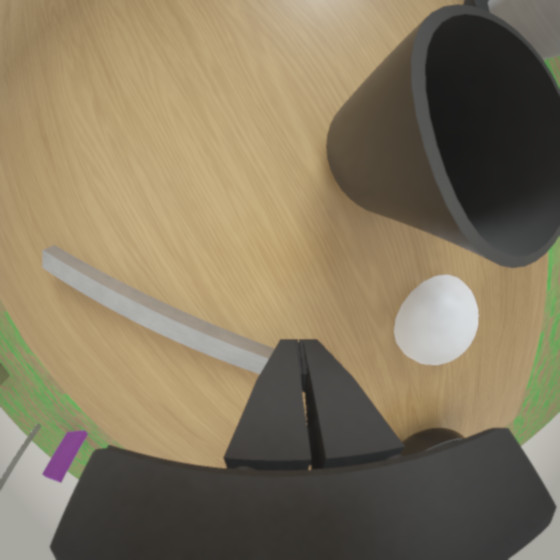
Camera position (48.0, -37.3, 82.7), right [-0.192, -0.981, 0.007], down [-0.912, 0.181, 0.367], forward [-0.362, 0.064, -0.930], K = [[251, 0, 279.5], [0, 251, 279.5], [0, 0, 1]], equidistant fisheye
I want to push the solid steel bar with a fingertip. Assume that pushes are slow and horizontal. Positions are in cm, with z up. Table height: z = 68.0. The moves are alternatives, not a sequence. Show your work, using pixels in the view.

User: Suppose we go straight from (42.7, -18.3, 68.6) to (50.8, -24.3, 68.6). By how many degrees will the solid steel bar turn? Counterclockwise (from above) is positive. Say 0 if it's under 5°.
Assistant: Center of mass: (156, 315)
Path: (74, 315) to (84, 200)
Looking along the push, its line passes 7.9 cm left of the center of mass.
Pushing on the left turns it clockwise.
Answer: -31

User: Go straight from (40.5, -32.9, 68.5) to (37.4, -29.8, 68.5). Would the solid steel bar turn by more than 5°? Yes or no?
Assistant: Center of mass: (156, 315)
Path: (234, 315) to (206, 356)
Looking along the push, its line passes 4.7 cm left of the center of mass.
Pushing on the left turns it clockwise.
Answer: Yes

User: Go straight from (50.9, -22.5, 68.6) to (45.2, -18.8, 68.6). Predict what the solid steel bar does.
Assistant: Center of mass: (156, 315)
Path: (68, 207) to (64, 288)
Looking along the push, its line passes 9.1 cm right of the center of mass.
Pushing on the right turns it counterclockwise.
Answer: It slides, and turns counterclockwise by about 15° (seen from above).

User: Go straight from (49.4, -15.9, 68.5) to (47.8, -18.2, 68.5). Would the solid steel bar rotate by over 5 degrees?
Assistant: Center of mass: (156, 315)
Path: (33, 249) to (51, 260)
The line of the push goes through the center of mass.
That leaves almost no lever to turn it.
Answer: No.
